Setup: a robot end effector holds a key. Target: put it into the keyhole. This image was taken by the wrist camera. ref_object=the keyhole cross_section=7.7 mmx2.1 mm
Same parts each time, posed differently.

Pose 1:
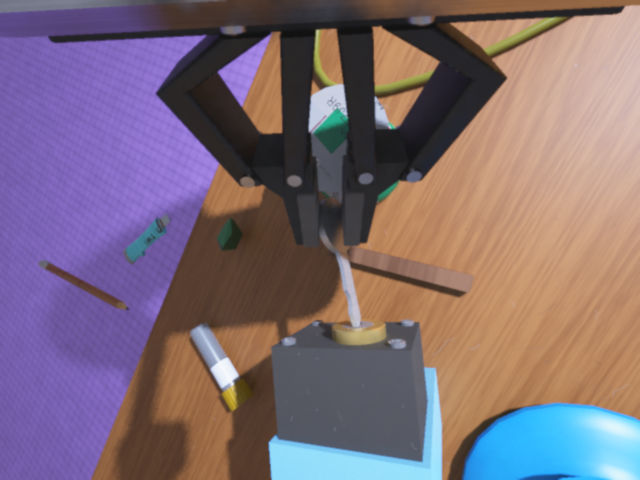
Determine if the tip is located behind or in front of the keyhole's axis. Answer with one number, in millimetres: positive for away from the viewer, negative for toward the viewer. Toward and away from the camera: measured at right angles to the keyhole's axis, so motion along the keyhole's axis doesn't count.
-4

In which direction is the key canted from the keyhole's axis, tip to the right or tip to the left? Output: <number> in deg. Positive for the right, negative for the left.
+7

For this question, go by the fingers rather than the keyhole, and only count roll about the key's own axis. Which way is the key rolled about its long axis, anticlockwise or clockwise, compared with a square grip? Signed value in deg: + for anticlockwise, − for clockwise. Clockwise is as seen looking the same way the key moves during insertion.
-31

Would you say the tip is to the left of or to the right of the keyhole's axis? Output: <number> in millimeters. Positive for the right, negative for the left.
-1

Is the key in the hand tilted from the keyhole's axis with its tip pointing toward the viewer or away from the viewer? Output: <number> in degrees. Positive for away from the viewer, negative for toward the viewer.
-1
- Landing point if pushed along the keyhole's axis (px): (356, 327)

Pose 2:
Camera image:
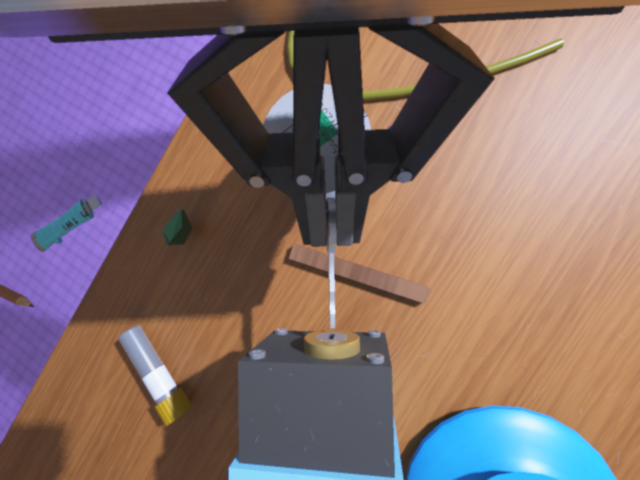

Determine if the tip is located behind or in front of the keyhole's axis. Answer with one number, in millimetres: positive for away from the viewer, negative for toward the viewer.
+3

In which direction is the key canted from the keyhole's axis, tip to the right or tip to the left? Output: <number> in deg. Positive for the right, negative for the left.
0

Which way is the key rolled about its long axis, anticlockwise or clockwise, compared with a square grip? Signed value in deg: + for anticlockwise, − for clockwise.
+4

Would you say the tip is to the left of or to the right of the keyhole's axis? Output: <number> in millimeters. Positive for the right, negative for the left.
0

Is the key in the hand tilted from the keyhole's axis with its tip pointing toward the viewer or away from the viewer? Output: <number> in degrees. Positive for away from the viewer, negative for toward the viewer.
0
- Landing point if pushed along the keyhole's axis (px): (332, 334)

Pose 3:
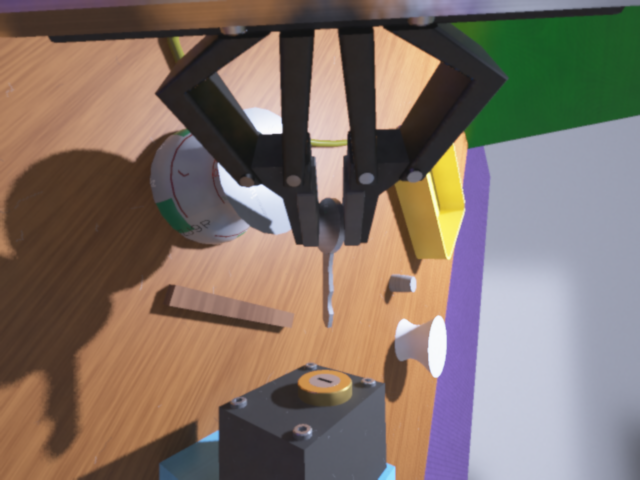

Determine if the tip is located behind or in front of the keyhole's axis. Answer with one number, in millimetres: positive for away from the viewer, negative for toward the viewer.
-1

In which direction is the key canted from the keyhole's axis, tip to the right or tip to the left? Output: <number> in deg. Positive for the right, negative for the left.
-1

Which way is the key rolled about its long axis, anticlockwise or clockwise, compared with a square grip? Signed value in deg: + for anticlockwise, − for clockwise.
+30

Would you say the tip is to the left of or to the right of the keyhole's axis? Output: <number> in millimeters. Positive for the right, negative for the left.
+2

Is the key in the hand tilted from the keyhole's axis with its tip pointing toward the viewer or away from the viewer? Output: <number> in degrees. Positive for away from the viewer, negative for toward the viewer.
+1
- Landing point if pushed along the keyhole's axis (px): (329, 381)

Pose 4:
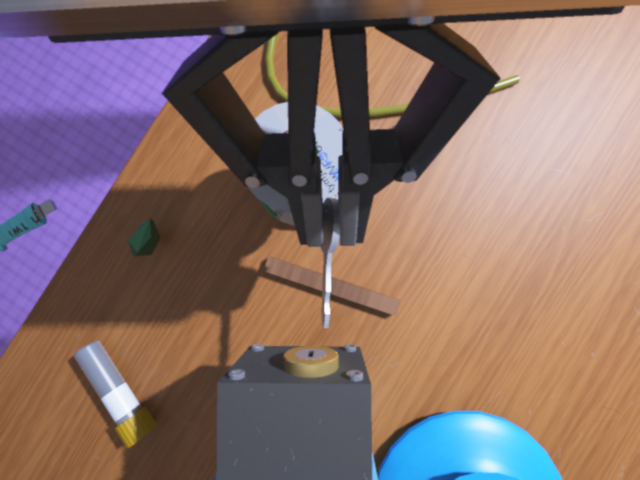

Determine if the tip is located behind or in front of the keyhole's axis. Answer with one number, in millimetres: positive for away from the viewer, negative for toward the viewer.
+1

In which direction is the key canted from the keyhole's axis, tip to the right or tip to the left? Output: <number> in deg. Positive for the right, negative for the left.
-2

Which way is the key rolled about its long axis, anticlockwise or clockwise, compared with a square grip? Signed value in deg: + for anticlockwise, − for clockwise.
+16

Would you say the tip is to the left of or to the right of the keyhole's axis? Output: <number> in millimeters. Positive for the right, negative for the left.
+6

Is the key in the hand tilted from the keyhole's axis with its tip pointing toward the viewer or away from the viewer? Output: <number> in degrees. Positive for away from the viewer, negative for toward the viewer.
0
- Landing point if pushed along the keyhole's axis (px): (325, 353)

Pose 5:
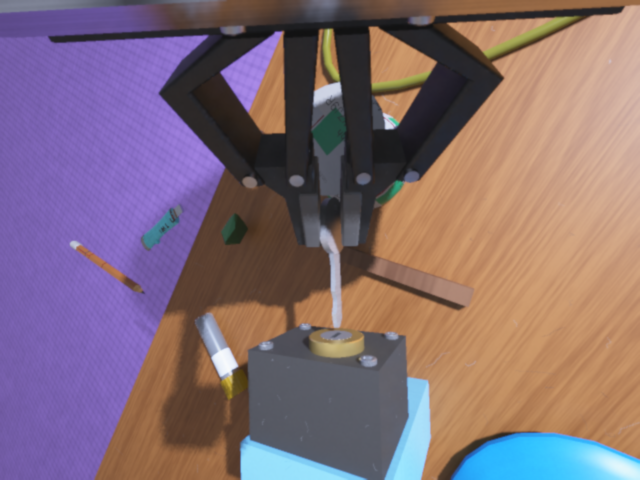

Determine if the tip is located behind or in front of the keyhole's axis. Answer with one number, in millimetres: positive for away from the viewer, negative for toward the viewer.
+2

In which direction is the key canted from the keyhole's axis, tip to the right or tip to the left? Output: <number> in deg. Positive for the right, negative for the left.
0

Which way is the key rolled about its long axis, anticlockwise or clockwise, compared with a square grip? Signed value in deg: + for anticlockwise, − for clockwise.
-23

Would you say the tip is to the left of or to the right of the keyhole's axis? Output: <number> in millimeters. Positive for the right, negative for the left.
0

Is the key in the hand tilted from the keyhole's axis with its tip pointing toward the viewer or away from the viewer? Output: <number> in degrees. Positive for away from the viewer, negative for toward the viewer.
+1
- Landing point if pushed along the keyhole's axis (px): (337, 333)

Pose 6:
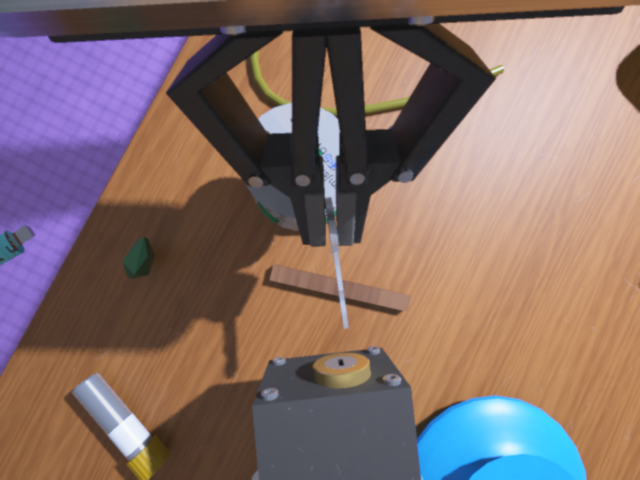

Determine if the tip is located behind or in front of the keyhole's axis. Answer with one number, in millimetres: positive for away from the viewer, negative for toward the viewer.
+1

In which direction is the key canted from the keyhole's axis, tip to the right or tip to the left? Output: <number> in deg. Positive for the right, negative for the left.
+2

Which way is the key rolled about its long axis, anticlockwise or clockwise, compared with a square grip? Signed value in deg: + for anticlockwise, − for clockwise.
0

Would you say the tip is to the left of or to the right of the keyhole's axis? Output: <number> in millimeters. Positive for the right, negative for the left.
+4

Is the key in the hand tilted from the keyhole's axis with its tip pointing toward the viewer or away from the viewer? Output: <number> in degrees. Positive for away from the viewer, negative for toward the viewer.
-5
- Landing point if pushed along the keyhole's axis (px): (349, 360)

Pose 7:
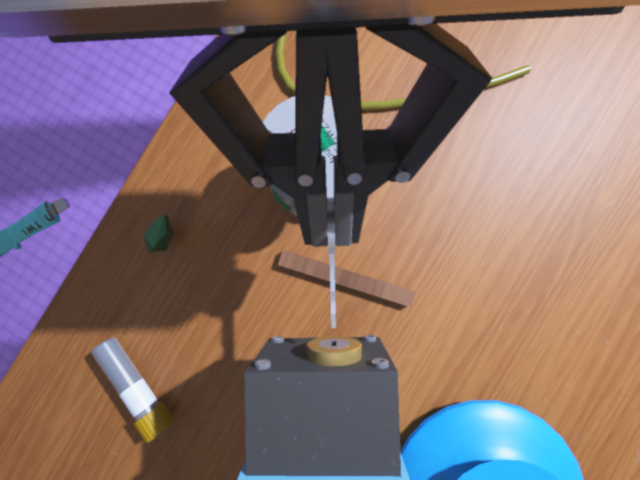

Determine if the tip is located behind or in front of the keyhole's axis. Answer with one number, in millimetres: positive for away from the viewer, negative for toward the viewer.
0

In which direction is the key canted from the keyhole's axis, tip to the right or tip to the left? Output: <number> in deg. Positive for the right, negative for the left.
0

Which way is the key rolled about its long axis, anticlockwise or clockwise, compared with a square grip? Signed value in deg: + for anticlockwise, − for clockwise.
0

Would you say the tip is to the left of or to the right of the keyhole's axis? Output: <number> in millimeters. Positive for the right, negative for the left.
0

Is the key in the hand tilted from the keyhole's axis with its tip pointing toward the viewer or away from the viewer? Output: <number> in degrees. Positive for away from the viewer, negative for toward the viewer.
0
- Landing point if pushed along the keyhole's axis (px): (334, 343)
